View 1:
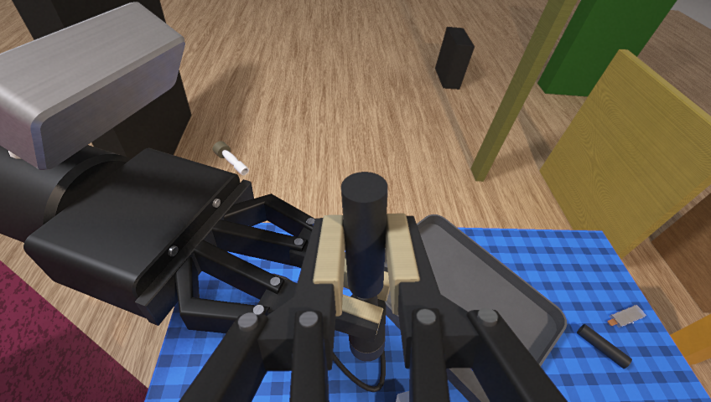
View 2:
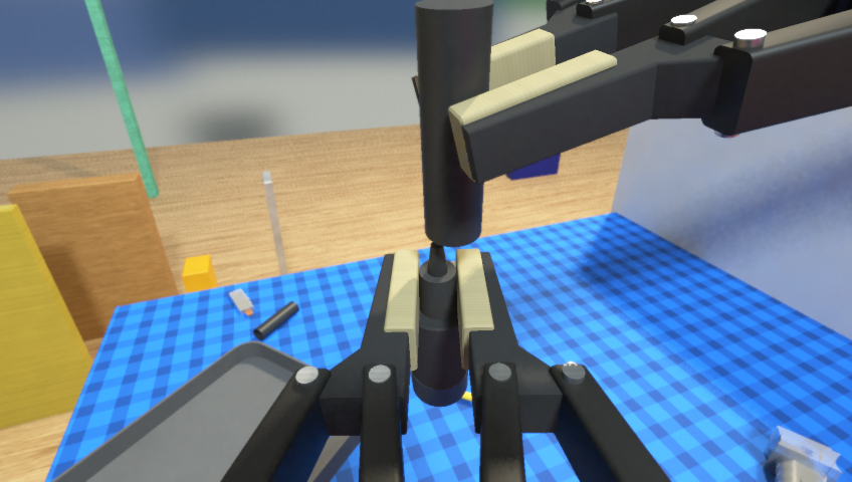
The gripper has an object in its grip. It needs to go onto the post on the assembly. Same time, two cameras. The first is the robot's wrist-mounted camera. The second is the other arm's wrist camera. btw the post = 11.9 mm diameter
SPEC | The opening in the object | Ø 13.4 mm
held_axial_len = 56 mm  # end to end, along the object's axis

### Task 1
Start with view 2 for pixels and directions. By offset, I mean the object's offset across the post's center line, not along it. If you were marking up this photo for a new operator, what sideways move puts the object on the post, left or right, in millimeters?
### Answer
Left, 4.5 mm

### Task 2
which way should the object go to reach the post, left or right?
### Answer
left

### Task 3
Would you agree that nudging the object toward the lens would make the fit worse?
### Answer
No

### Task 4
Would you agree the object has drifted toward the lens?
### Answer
No

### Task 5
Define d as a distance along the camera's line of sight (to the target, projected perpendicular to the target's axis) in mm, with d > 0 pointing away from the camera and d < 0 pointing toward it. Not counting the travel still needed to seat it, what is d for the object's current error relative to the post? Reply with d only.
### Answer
1.8
